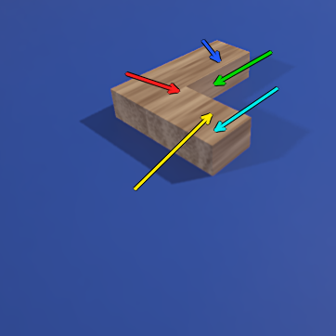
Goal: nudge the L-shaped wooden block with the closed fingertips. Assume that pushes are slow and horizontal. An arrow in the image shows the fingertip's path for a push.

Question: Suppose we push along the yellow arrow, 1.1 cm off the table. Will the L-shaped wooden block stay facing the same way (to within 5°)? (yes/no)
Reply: no
